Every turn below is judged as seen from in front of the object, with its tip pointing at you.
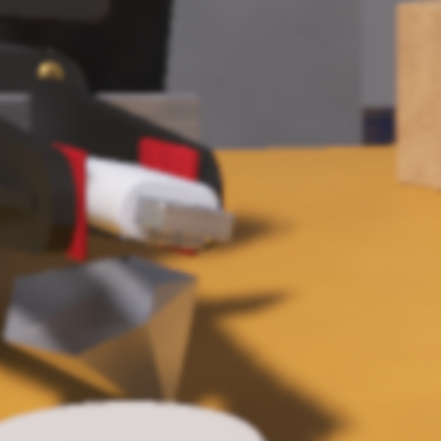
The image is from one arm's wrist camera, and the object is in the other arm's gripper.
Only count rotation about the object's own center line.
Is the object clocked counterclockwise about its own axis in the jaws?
no
